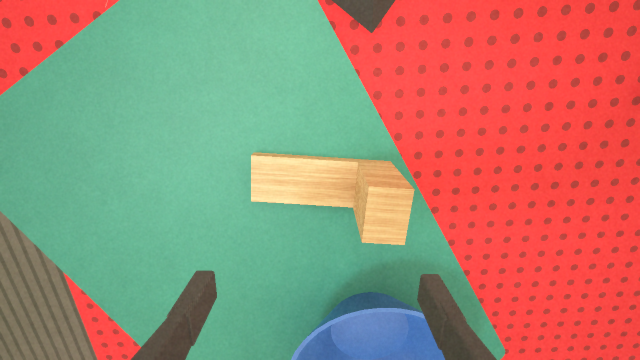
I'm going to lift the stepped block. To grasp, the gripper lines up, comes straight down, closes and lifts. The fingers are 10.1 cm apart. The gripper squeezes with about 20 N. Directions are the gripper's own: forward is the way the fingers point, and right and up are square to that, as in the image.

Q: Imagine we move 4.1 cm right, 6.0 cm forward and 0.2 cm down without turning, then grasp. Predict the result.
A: It's held firmly, and lifts cleanly.

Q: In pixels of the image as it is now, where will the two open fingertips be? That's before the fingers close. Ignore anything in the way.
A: (305, 231) and (451, 233)

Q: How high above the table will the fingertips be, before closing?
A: 4.1 cm

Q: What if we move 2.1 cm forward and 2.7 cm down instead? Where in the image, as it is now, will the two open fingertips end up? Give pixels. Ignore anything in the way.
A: (232, 298) and (401, 301)

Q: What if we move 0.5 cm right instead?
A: (226, 284) and (428, 287)

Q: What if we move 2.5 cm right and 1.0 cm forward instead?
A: (269, 273) and (459, 276)

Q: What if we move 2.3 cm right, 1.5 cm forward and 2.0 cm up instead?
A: (265, 234) and (457, 237)

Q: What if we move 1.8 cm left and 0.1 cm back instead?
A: (179, 284) and (382, 287)

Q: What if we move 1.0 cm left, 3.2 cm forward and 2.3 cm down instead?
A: (221, 280) and (382, 283)

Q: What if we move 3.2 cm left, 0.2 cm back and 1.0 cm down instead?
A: (153, 301) and (354, 304)

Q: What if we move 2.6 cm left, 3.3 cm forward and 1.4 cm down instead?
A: (193, 267) and (356, 269)
